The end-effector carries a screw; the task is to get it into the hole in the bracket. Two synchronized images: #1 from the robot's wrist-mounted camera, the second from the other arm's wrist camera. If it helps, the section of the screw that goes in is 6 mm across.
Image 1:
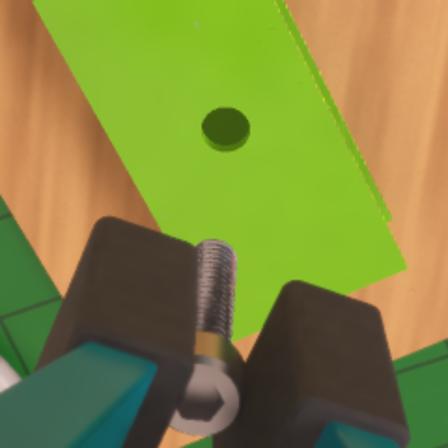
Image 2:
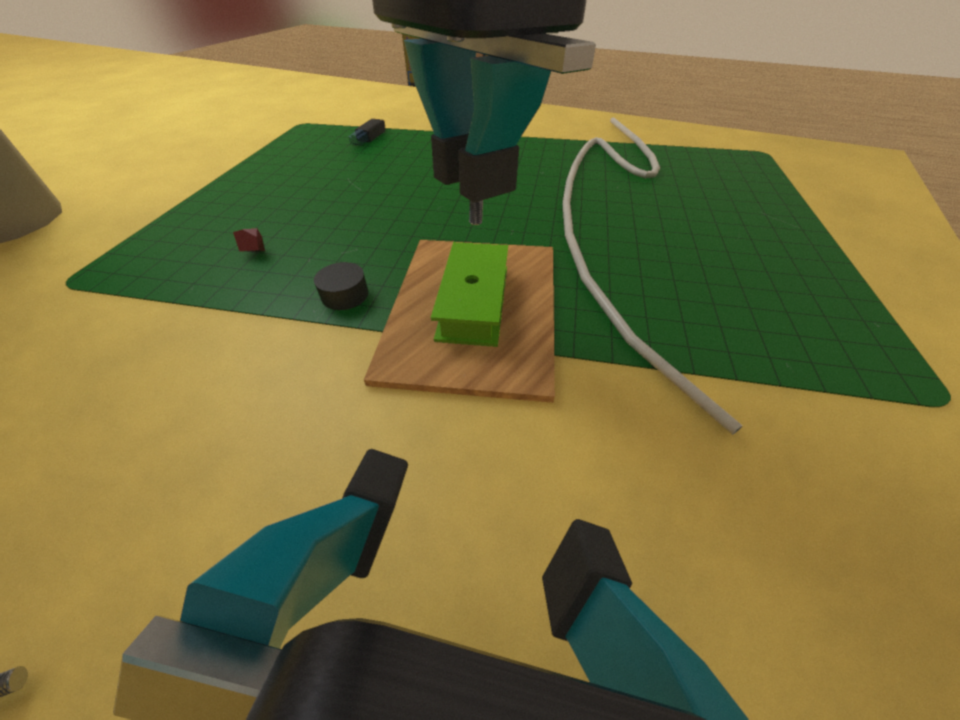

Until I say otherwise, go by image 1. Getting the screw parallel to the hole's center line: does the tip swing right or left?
left

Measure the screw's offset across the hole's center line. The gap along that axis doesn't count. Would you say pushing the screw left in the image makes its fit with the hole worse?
Yes

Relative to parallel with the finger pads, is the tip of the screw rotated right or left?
right

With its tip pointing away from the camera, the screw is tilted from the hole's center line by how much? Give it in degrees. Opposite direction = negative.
1

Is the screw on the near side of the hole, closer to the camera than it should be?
No

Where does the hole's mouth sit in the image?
(225, 129)

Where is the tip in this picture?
(213, 259)

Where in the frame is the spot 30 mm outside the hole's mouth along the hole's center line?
(227, 239)

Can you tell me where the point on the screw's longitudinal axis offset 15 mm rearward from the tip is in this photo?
(204, 338)

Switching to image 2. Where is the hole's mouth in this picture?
(471, 279)

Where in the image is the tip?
(475, 221)

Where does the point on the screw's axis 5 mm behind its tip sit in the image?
(476, 211)

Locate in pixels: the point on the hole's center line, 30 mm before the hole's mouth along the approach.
(470, 225)

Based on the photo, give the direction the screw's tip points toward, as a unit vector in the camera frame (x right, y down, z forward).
[-0.03, 0.64, 0.77]

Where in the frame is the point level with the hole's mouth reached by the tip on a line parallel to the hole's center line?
(476, 278)

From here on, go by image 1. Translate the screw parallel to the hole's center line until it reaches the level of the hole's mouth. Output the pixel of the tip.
(214, 141)

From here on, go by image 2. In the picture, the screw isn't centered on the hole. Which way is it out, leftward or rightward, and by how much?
Rightward, 2.5 mm

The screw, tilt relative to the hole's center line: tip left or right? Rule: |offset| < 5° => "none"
none
